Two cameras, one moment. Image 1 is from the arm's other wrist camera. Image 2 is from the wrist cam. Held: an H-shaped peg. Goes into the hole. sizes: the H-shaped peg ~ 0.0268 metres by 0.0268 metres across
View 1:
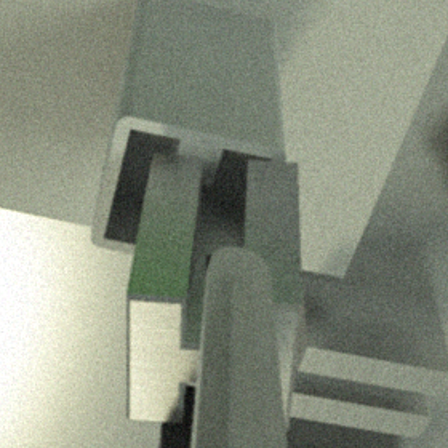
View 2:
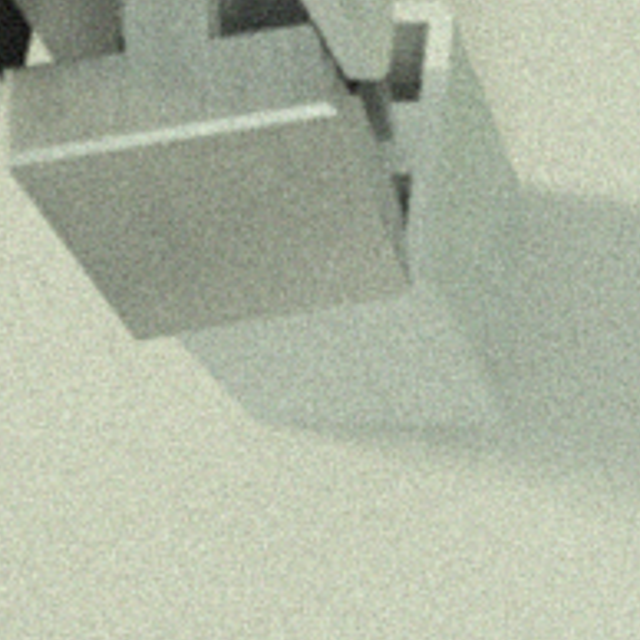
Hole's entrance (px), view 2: x=287, y=137
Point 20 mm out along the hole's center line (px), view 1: x=180, y=270
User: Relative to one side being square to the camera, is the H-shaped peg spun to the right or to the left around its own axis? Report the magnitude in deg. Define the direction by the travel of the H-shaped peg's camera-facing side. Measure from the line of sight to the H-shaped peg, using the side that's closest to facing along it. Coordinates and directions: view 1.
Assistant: 1° left
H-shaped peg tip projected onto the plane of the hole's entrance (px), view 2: x=271, y=204
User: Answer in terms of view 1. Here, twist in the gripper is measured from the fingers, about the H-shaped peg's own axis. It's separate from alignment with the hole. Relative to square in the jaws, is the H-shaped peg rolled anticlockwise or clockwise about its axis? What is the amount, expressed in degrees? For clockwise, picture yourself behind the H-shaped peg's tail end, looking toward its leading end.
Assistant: 12° anticlockwise
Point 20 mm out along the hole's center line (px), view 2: x=234, y=53
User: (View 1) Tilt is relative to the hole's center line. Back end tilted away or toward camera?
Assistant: toward
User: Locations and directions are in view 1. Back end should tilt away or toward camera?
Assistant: away
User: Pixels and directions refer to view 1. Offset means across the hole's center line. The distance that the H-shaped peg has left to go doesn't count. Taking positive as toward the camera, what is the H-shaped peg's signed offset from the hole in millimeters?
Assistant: -2.2 mm
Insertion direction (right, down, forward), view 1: [0.02, -0.56, 0.83]
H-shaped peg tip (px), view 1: x=222, y=214
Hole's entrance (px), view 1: x=185, y=200
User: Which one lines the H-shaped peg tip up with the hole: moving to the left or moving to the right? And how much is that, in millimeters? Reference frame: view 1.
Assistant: 7.2 mm left
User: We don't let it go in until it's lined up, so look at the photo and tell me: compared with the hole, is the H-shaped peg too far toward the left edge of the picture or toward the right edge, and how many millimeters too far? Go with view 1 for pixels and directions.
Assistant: Toward the right edge, 7.2 mm
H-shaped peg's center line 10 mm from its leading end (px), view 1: x=219, y=246
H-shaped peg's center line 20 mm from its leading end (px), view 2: x=222, y=110
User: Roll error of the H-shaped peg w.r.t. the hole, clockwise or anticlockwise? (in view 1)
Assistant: Anticlockwise
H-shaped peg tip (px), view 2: x=268, y=199
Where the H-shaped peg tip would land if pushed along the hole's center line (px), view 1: x=222, y=210
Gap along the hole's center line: 1.3 mm
